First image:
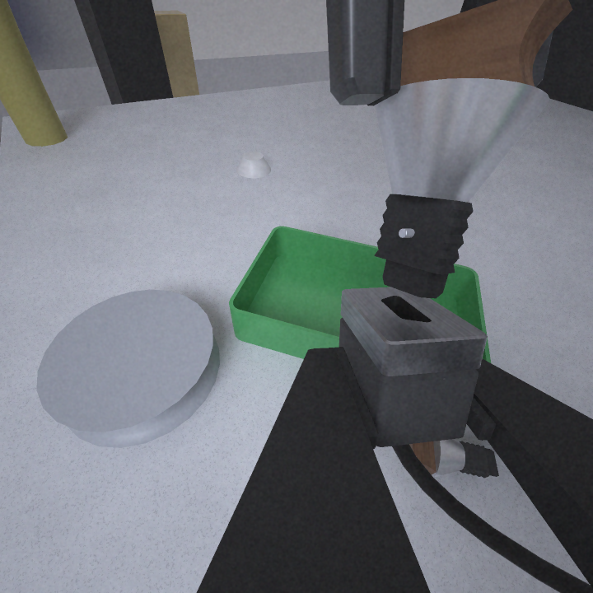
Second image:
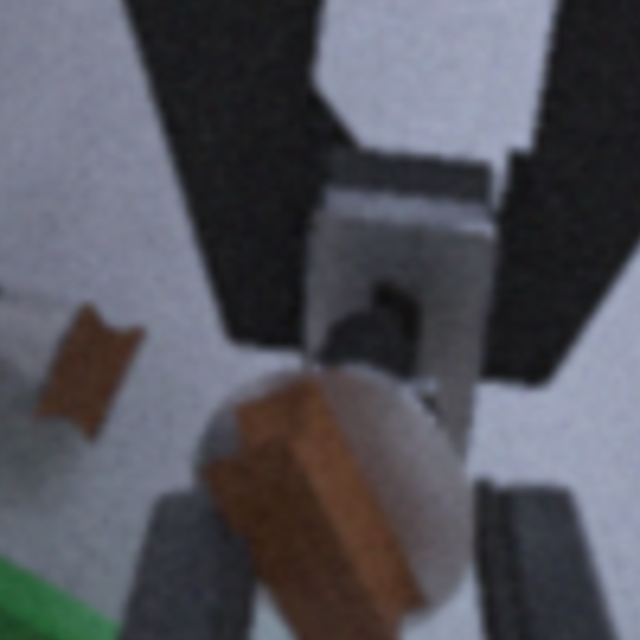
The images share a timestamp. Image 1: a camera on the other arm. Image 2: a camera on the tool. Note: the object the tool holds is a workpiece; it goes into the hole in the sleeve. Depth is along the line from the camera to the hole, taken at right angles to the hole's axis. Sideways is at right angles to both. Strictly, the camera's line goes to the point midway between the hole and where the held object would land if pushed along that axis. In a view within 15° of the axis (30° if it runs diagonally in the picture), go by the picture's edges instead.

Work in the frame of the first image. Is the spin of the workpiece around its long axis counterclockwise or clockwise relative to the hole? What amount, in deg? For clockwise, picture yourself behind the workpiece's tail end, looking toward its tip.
counterclockwise, 30.9°
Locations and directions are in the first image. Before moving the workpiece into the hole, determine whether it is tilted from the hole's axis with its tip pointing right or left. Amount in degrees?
left, 6.1°
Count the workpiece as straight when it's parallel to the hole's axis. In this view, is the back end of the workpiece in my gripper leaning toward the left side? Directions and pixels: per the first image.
No
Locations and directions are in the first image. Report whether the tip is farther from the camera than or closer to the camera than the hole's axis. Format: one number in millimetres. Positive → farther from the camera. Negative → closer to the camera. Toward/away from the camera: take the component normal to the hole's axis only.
-1
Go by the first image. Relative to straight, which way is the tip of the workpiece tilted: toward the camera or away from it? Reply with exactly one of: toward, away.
toward
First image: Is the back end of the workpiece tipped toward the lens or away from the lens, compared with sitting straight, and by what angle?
Away from the lens, 3.0°
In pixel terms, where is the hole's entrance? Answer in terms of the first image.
(402, 307)
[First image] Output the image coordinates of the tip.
(405, 289)
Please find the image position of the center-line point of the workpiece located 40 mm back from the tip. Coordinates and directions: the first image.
(463, 56)
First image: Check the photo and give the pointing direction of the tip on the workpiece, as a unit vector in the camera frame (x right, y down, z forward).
[-0.12, 0.94, 0.33]
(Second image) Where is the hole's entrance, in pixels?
(392, 347)
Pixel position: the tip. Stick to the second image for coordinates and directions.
(393, 357)
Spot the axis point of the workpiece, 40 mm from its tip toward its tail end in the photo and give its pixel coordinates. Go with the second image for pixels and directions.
(318, 549)
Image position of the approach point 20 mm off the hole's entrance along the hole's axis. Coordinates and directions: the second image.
(384, 433)
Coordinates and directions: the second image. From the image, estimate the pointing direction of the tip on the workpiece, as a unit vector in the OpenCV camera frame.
[0.16, -0.48, 0.86]
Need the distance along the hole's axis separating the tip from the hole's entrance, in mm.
4 mm
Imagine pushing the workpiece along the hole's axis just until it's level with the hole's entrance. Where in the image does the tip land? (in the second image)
(395, 340)
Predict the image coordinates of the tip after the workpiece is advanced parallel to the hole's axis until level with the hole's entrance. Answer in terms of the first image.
(403, 309)
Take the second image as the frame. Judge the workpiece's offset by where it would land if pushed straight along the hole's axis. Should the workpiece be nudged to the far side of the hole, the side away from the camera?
Yes
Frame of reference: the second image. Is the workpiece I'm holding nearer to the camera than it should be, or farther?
It's nearer than it should be.
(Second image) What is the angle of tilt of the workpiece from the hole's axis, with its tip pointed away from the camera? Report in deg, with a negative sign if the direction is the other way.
0.3
